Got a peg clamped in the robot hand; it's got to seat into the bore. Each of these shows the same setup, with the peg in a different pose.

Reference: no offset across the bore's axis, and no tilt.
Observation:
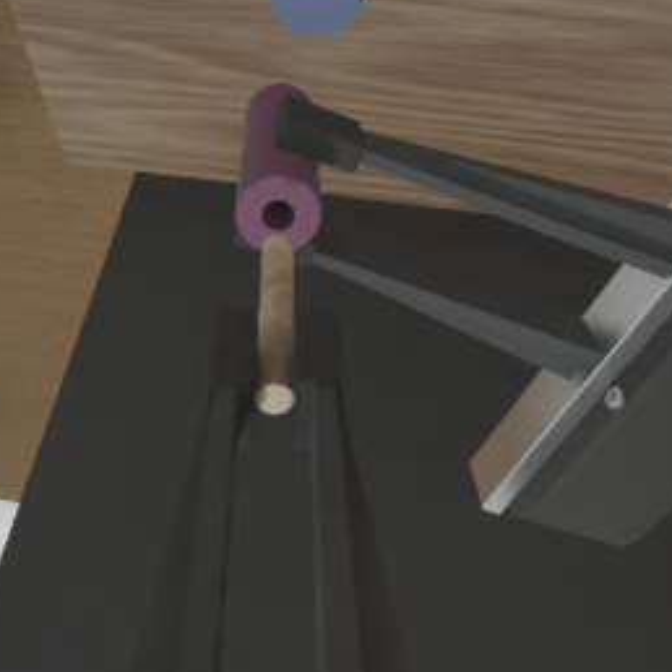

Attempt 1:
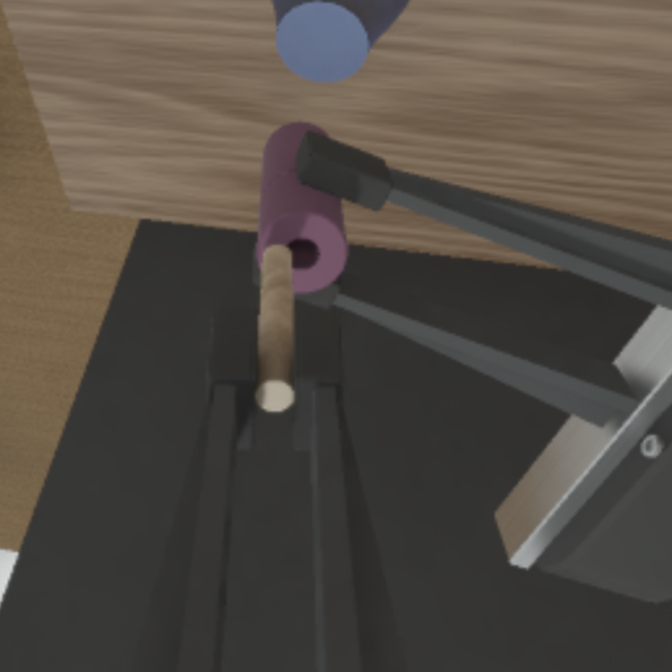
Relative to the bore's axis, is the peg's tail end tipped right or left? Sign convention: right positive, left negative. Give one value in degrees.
0
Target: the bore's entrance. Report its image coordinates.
(301, 254)

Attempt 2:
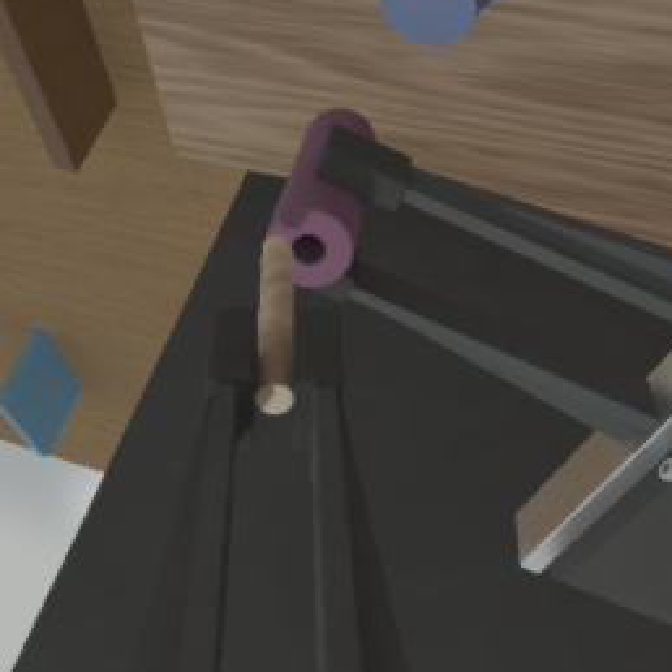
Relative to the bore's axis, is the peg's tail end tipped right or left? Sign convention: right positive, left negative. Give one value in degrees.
9
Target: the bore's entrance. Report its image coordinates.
(308, 249)
